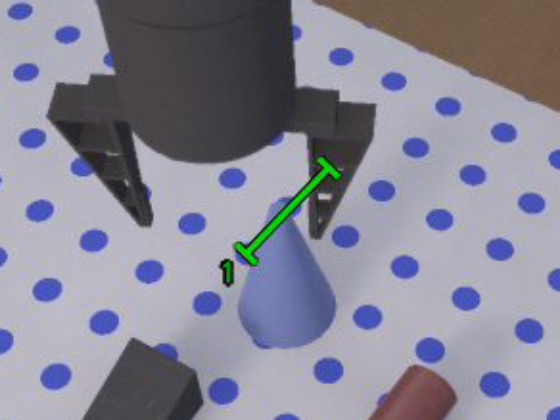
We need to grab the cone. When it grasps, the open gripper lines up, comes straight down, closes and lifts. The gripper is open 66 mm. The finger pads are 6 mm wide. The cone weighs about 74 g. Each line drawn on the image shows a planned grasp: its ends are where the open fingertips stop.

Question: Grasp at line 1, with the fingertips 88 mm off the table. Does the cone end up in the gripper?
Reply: No.
